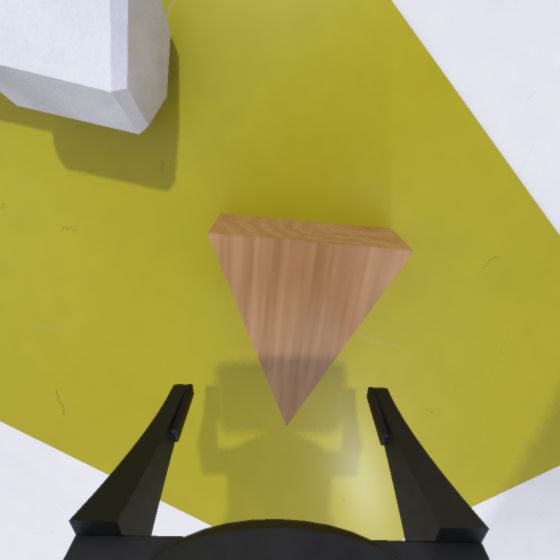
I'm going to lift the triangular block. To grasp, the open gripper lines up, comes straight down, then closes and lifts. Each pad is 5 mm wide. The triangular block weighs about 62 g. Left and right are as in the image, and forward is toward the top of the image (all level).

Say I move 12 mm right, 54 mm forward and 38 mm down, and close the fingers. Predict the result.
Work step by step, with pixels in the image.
Open fingertips: (228, 227) and (390, 229)
Their height above the table: 8 mm
Way in: a finger hits the triangular block at (220, 248).
Answer: A finger hits the triangular block on the way in.

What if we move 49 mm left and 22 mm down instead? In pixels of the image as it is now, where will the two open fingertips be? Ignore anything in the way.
(99, 351) and (248, 353)

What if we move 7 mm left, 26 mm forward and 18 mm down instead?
(180, 308) and (347, 310)

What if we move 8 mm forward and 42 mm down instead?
(212, 314) and (349, 316)

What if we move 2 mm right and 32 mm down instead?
(214, 339) and (356, 341)

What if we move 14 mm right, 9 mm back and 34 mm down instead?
(241, 351) and (377, 353)

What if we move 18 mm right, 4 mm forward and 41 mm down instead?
(249, 321) and (386, 324)
